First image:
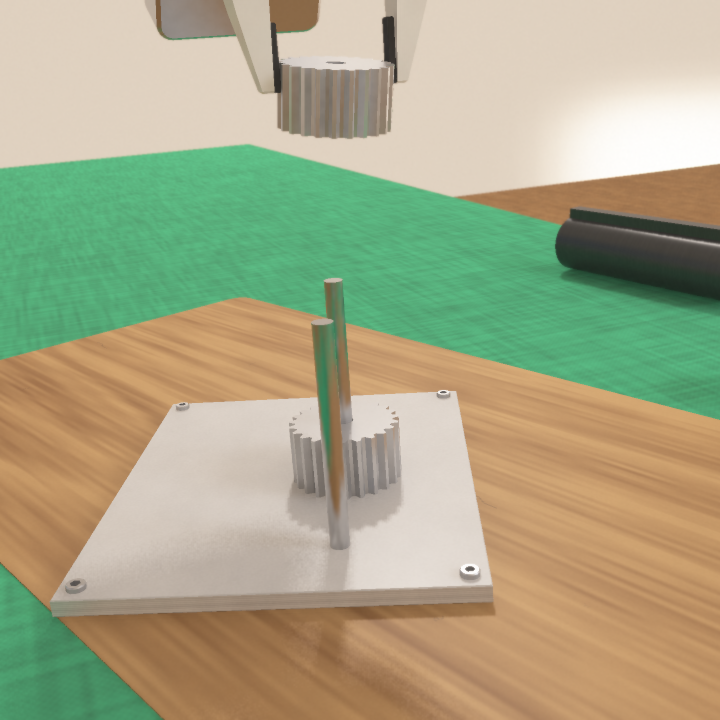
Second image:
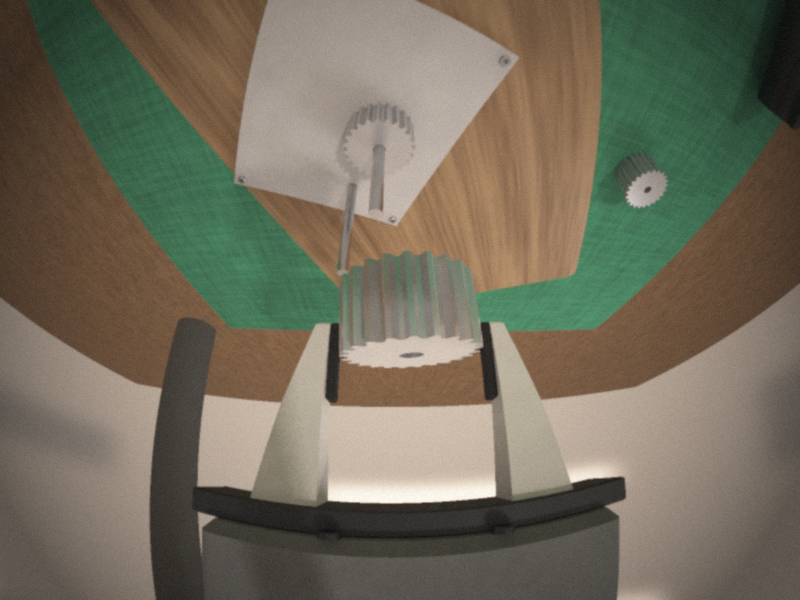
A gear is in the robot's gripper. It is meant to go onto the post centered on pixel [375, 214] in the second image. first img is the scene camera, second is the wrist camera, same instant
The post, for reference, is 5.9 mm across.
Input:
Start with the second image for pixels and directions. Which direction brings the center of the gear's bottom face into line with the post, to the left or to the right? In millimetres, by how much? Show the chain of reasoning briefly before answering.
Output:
Leading end at (406, 284), post at (375, 214)
Gap along the axis ≈ 44.5 mm
Pushed straight on, it lands at (403, 180)
Its miss has a component of 27.1 px to the right
Scale that way ≈ 2.65 px/mm
Offset = 27.1 / 2.65 = 10.2 mm
Final answer: left, 10.2 mm
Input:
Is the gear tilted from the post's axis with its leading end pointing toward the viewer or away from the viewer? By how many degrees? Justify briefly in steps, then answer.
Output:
If it were straight, the gear would be seen about 58° from end-on
It's seen about 65° from end-on
Its tail end leans 65 - 58 = 7° away from the viewer, so its leading end points toward the viewer
Final answer: toward, 7 deg
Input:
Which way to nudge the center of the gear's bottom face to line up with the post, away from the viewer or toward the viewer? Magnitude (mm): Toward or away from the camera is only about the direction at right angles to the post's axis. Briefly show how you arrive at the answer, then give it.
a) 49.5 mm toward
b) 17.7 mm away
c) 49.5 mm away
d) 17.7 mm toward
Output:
The second image: leading end at (406, 284), post at (375, 214)
The first image: leading end at (334, 127), post at (333, 280)
Let g be the gap along the axis, d the offset away from the second image's camera, and s the offset to the right in the second image
s ≈ 10.2 mm
In the second image it looks 18.6 mm out along the axis: 0.71 g + 0.71 d - 0.04 s = 18.6
In the first image it looks 47.9 mm out along the axis: 0.97 g - 0.22 d + 0.08 s = 47.9
Solving: g = 44.5 mm, d = -17.7 mm
Final answer: b
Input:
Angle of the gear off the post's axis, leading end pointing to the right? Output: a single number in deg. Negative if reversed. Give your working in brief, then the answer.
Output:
Leading end at (406, 284)
10 mm back along its center line: (409, 319)
If it were straight, that would be at (407, 317)
The difference has a component of 1.9 px to the right
At about 3.84 px/mm, that's 1.9 / 3.84 = 0.5 mm
Its tail end leans asin(0.5 / 10) = 3° that way, so its leading end points to the left
Final answer: -3
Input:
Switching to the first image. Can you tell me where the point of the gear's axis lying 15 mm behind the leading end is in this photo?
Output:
(335, 78)
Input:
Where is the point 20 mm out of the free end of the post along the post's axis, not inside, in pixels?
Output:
(328, 216)
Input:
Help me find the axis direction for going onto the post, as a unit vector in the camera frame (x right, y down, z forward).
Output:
[0.06, 0.94, 0.32]
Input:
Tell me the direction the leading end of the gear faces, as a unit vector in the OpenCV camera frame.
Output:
[-0.03, 0.91, 0.42]
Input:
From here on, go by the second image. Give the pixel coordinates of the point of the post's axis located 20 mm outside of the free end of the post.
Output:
(373, 253)
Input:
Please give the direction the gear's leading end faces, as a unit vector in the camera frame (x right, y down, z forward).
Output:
[-0.05, -0.93, 0.37]
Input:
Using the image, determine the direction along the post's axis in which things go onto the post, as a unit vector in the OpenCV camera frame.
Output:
[-0.01, -0.87, 0.49]
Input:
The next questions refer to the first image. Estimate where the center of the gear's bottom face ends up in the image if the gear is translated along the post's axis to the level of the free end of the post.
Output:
(344, 265)
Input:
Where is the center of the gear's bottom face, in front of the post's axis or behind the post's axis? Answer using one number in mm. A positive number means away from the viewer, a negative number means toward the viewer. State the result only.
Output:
20.1
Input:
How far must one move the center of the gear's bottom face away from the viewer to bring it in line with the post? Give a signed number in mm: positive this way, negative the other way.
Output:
-20.1
